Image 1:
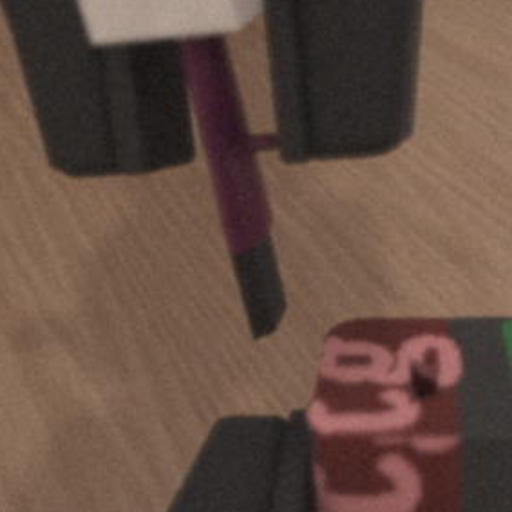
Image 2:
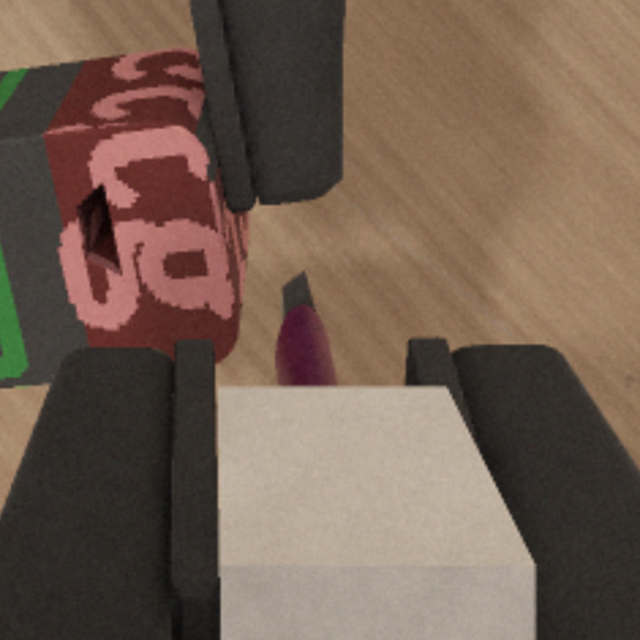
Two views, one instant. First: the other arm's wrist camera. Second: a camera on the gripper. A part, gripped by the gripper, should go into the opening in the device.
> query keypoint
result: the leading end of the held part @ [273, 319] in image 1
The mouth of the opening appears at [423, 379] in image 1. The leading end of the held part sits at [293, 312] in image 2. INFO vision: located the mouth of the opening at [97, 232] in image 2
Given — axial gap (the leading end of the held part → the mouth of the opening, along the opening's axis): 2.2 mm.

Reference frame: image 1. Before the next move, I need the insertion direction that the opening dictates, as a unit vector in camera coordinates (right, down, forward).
[0.02, 0.96, 0.27]
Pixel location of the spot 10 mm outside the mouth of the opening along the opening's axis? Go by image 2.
[69, 307]
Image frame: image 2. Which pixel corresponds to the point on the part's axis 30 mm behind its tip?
[340, 545]
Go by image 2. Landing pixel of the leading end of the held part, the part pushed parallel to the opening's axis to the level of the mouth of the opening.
[293, 295]
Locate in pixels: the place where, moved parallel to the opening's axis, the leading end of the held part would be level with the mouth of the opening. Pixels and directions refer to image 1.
[274, 343]
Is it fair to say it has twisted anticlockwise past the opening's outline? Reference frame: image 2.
No
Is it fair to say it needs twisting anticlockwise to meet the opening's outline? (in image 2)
Yes
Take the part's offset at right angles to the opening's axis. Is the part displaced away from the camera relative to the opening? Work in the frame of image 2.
Yes
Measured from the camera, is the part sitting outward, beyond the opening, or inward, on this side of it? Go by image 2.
Outward
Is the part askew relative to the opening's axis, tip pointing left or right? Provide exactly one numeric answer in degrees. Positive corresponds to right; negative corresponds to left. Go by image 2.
-2
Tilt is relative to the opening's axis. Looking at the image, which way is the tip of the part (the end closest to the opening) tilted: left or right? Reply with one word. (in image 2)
left
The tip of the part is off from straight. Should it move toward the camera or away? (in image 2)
toward
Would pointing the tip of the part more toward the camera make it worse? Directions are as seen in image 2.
No
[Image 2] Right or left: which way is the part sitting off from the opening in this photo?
right
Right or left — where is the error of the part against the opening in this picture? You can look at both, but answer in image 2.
Right
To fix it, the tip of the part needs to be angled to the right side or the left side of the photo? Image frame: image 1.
It needs to be angled to the left side.
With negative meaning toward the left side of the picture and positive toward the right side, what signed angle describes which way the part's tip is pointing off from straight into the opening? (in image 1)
+8°
